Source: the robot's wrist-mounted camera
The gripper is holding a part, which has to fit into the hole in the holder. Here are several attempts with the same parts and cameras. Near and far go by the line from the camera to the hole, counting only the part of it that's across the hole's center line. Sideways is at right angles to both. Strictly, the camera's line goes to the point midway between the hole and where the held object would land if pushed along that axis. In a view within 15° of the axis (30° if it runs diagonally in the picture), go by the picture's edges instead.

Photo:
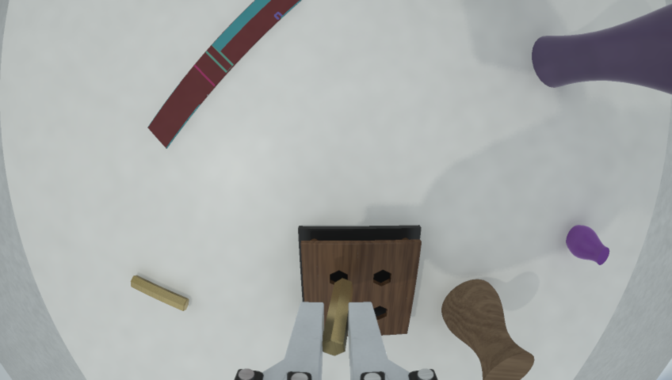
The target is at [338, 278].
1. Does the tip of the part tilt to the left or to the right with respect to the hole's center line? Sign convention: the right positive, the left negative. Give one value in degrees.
+6.7

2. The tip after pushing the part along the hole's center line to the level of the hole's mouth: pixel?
[343, 278]

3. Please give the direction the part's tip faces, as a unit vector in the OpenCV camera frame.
[0.12, -0.26, 0.96]

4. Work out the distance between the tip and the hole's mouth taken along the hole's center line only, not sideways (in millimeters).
6

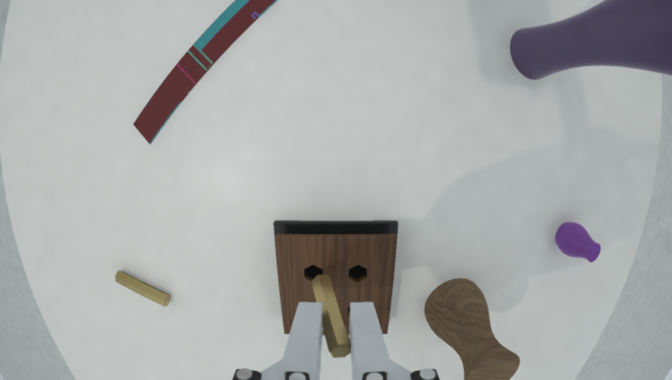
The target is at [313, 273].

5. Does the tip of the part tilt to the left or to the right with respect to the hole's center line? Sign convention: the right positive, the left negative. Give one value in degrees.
-13.6

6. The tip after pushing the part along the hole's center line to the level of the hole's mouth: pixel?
[321, 274]

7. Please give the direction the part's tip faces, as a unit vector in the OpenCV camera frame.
[-0.22, -0.39, 0.90]

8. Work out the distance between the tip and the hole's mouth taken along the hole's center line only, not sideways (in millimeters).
6

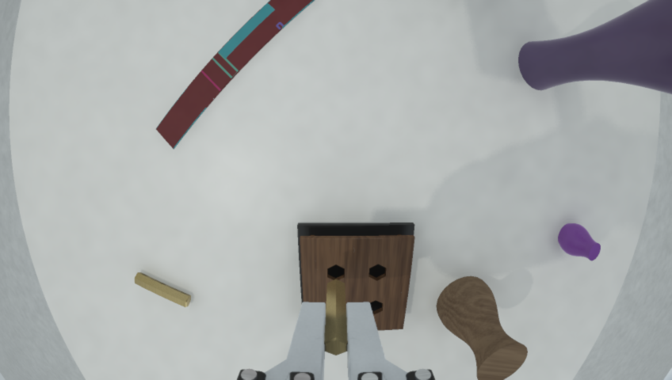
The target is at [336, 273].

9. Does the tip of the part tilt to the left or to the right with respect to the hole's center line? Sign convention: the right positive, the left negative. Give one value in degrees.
0.0

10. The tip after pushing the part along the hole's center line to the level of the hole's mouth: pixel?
[336, 273]

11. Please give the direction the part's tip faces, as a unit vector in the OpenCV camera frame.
[0.00, -0.24, 0.97]

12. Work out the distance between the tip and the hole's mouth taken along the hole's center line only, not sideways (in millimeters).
13

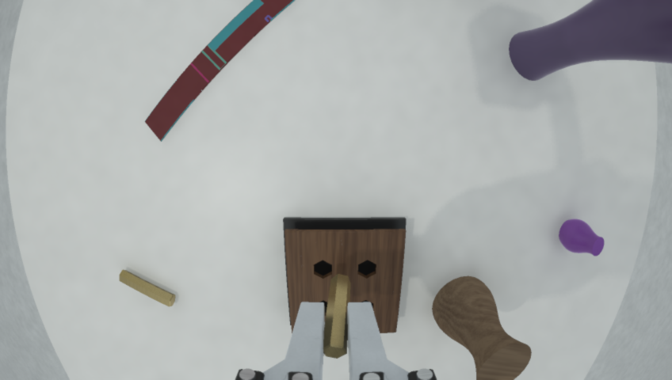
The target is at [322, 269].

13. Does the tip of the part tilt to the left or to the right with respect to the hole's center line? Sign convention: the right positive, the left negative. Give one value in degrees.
+3.8

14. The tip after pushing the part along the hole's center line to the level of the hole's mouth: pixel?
[340, 274]

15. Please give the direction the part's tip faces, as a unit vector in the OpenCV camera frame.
[0.07, -0.39, 0.92]

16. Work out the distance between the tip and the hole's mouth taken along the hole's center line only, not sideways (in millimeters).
7

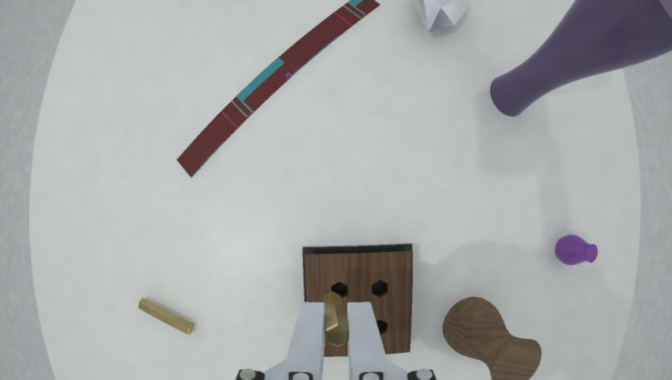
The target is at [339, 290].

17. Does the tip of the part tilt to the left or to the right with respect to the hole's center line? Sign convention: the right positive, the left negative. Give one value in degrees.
-3.8

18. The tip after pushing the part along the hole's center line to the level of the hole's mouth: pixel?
[332, 291]

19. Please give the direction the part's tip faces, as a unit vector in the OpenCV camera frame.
[-0.06, 0.06, 1.00]

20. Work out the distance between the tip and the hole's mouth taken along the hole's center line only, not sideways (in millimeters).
15

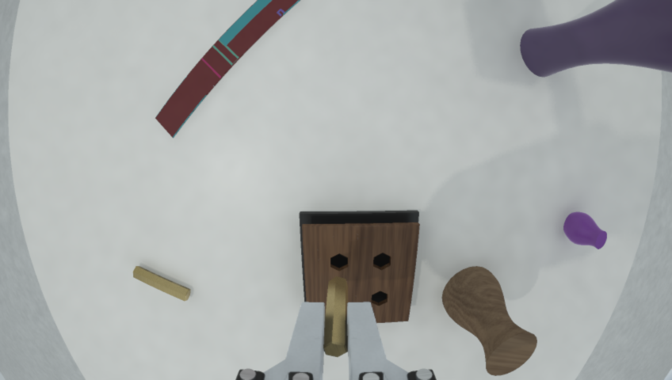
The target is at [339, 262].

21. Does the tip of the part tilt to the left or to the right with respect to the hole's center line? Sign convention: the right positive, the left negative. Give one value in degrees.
+2.1

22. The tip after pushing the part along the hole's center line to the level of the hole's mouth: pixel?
[338, 271]

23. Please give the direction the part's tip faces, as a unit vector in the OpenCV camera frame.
[0.03, -0.32, 0.95]

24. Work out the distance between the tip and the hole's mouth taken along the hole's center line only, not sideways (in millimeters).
12

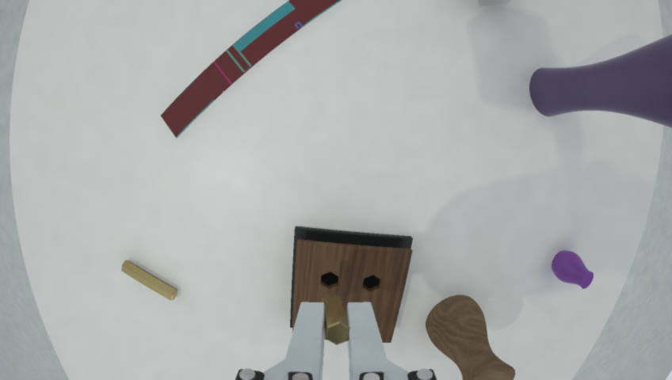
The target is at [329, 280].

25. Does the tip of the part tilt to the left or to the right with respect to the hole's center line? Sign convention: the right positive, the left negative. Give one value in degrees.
-3.7

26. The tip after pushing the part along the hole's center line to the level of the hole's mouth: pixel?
[331, 290]

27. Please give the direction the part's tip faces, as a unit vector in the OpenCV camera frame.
[-0.08, 0.10, 0.99]

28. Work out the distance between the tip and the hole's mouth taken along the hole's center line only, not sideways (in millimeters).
11

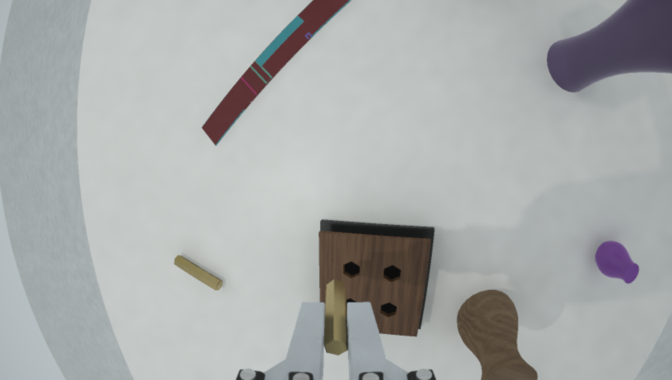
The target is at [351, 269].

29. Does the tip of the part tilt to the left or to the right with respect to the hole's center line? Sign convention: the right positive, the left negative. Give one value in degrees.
-14.1

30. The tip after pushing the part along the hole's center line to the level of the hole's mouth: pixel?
[344, 270]

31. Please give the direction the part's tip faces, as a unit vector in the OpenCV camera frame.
[0.00, -0.24, 0.97]

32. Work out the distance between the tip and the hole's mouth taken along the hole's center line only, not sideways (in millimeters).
19
